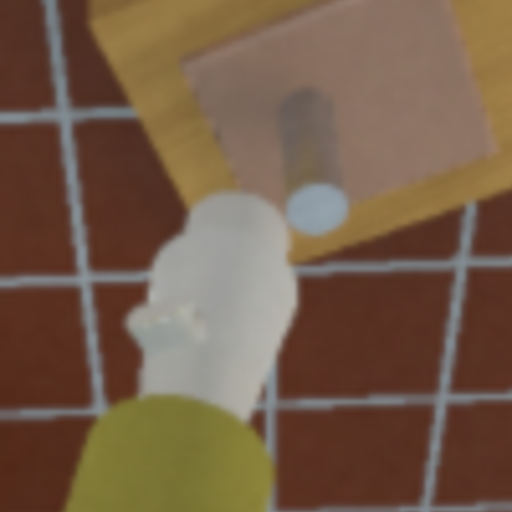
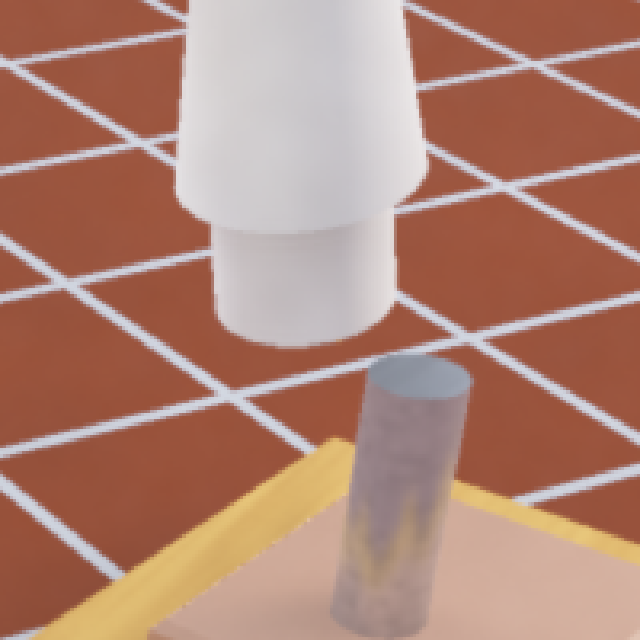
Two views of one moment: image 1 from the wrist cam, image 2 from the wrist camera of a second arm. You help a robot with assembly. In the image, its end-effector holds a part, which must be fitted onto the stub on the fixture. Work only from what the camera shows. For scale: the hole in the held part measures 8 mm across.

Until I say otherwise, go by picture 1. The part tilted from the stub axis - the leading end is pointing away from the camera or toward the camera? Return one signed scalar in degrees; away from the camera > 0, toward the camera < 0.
2

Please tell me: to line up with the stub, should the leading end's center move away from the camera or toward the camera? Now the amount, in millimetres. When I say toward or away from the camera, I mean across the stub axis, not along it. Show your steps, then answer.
Picture 1: leading end at (237, 234), stub at (316, 209)
Picture 2: leading end at (305, 304), stub at (419, 376)
Let g be the gap along the axis, d the offset away from picture 1's camera, and s the offset to the right in picture 1
s ≈ -9.6 mm
In picture 1 it looks 1.5 mm out along the axis: 0.61 g + 0.79 d + 0.04 s = 1.5
In picture 2 it looks 3.9 mm out along the axis: 0.91 g - 0.29 d + 0.31 s = 3.9
Solving: g = 6.7 mm, d = -2.8 mm
Answer: away, 2.8 mm
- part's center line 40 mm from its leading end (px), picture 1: (174, 482)
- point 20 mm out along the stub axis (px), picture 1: (329, 321)
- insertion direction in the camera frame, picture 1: [0.01, -0.78, 0.62]
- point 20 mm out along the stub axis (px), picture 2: (465, 107)
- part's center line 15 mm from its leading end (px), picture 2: (296, 104)
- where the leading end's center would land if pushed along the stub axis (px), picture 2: (292, 391)
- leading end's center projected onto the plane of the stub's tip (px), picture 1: (235, 199)

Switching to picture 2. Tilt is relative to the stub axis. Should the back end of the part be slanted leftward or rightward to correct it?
It should be slanted rightward.

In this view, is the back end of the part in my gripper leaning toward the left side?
Yes
